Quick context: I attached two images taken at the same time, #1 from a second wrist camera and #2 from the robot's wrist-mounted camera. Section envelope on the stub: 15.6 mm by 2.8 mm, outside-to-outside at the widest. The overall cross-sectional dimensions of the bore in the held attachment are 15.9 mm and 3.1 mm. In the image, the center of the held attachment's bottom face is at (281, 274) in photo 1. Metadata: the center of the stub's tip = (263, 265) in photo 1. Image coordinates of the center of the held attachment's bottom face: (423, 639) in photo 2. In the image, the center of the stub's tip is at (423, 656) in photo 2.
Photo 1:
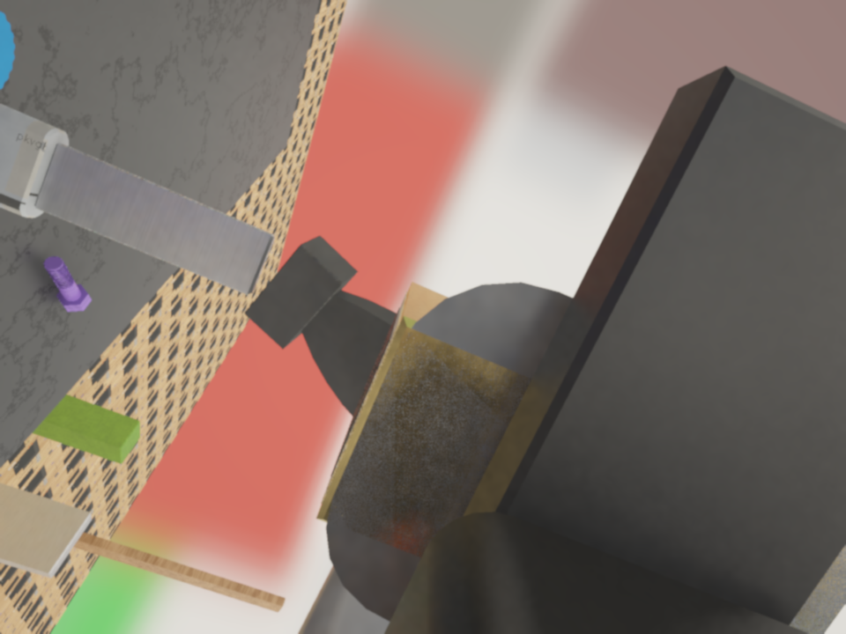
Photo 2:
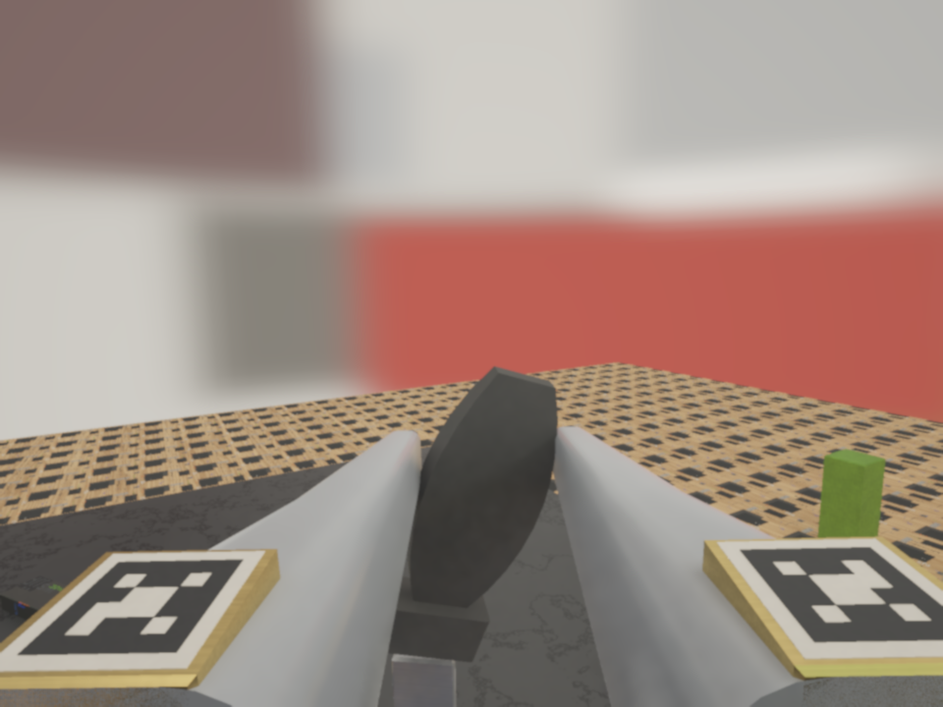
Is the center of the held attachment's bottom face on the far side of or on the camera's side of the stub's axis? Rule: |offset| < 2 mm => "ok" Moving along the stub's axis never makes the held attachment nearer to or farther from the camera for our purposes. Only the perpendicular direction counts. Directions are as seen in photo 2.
ok

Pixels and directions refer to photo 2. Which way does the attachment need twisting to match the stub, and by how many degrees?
Clockwise, 20°

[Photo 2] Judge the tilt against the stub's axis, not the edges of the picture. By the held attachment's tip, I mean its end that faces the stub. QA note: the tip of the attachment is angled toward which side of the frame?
Left

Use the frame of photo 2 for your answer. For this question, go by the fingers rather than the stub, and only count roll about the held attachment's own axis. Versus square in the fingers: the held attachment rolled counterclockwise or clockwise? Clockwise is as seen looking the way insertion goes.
Counterclockwise

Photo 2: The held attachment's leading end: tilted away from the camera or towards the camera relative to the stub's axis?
Away

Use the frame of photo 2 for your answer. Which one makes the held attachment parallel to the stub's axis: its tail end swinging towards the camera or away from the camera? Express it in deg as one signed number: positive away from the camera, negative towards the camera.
9
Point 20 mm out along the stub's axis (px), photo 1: (341, 298)
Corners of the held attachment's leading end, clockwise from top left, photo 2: (374, 615), (465, 627), (473, 663), (376, 653)
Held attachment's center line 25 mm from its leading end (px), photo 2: (455, 555)
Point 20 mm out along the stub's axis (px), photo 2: (421, 581)
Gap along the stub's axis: 5 mm
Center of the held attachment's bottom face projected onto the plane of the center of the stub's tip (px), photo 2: (423, 656)
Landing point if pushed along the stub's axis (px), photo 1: (263, 266)
